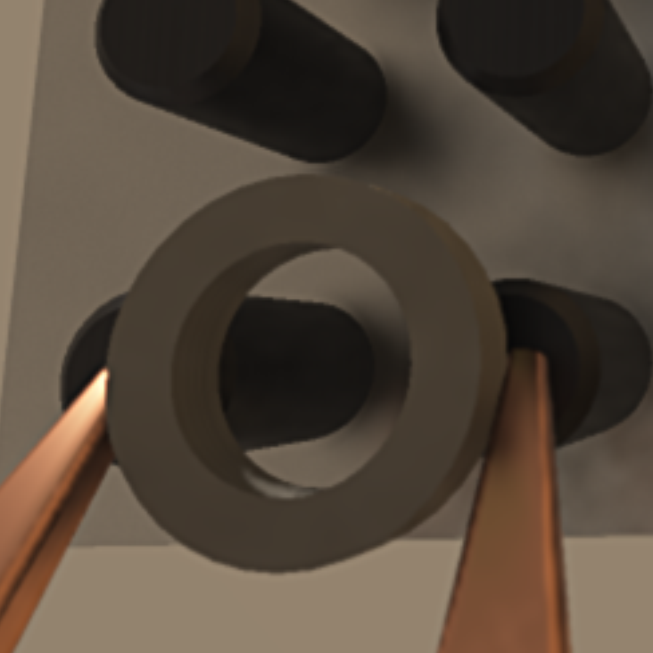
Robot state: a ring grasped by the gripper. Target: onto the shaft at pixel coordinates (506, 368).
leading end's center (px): (329, 366)
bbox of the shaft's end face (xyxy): [433, 294, 579, 444]
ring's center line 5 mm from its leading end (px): (305, 366)
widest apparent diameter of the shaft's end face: 152 px
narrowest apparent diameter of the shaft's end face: 143 px
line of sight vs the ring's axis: 28°
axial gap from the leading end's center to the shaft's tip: 6.0 mm
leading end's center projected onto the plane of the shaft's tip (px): (352, 365)
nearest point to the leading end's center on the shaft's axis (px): (491, 369)
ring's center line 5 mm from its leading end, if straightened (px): (308, 366)
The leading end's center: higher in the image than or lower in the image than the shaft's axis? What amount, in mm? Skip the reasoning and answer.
higher, 1.0 mm
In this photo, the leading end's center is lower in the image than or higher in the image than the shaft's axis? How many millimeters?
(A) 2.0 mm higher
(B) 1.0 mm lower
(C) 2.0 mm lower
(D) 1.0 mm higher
D
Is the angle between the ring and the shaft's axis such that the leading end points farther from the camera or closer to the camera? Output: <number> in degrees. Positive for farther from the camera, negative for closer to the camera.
-4
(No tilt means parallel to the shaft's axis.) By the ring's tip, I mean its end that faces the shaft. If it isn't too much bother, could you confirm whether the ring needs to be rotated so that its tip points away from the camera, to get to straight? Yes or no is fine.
Yes
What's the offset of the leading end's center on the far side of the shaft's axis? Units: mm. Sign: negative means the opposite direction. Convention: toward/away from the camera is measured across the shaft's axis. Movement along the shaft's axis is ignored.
17.5
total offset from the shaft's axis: 17.6 mm
